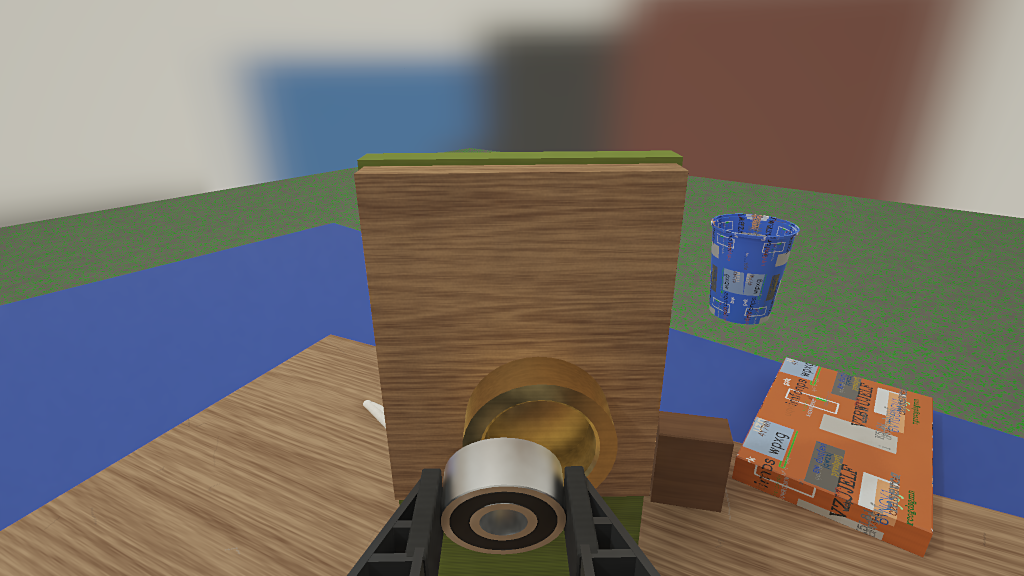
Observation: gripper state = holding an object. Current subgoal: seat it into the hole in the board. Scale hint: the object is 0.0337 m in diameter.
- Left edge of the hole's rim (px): (483, 452)
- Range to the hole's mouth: 16.7 cm
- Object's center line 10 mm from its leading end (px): (503, 507)
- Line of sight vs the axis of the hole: 41°
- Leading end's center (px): (503, 474)
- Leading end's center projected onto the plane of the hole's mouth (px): (503, 452)
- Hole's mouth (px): (540, 450)
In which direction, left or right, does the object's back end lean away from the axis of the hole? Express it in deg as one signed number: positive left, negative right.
0
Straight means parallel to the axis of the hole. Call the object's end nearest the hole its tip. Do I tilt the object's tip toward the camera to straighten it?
No.
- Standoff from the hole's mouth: 9.4 mm
